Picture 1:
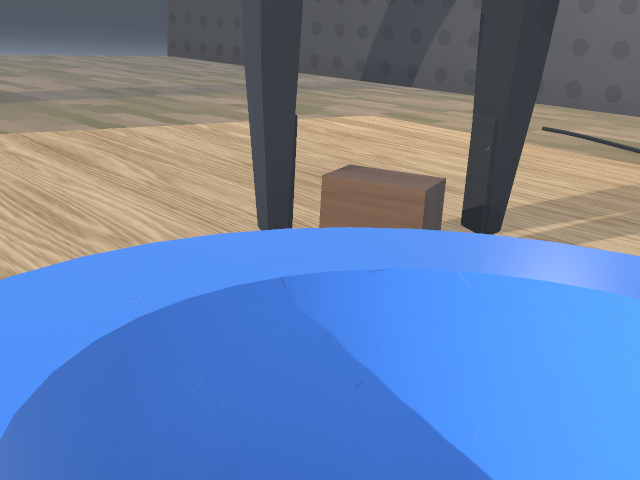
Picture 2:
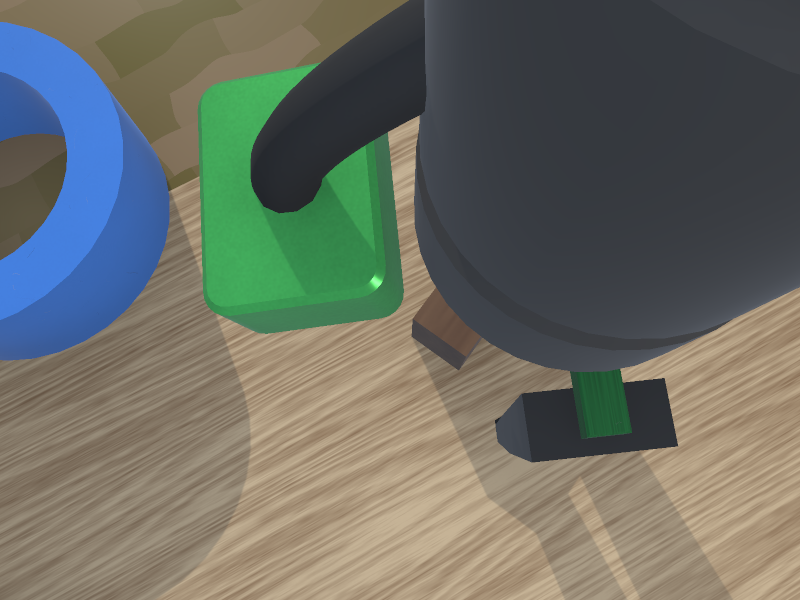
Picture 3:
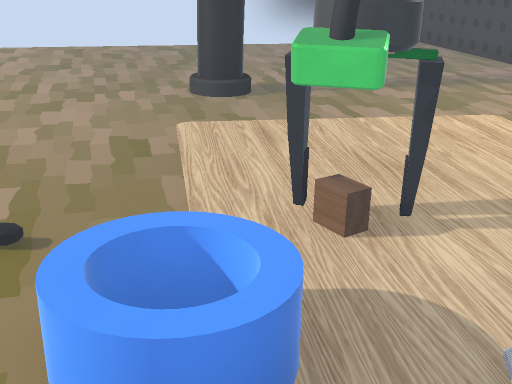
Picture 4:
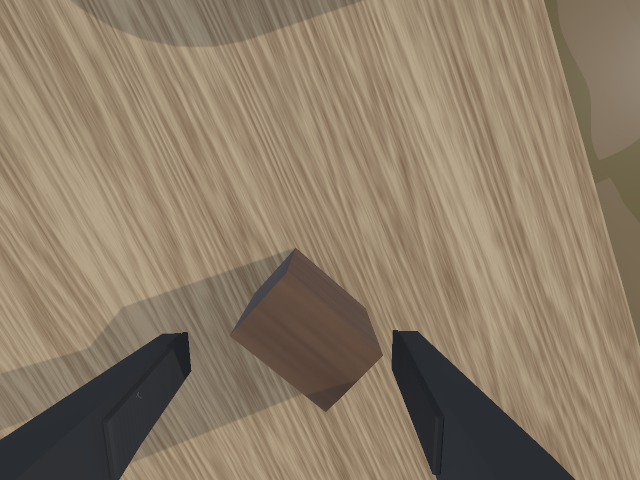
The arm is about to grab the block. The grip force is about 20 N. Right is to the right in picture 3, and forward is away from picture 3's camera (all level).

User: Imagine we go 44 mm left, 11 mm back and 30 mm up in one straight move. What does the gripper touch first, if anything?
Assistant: The block
